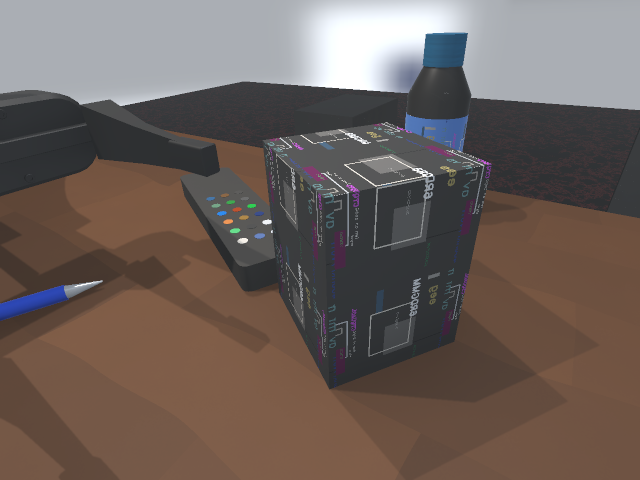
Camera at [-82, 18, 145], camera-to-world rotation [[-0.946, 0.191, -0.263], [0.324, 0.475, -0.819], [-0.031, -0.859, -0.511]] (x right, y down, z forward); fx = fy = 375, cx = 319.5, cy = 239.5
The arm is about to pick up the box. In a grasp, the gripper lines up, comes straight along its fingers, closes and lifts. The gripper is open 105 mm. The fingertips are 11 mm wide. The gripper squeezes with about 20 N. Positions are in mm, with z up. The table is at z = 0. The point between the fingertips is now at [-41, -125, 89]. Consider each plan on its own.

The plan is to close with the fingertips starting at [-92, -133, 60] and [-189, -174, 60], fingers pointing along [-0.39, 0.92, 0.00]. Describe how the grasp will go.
It slips out as the fingers close.

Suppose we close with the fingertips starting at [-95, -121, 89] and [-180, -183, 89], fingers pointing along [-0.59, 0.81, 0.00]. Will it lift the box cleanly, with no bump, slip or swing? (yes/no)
no
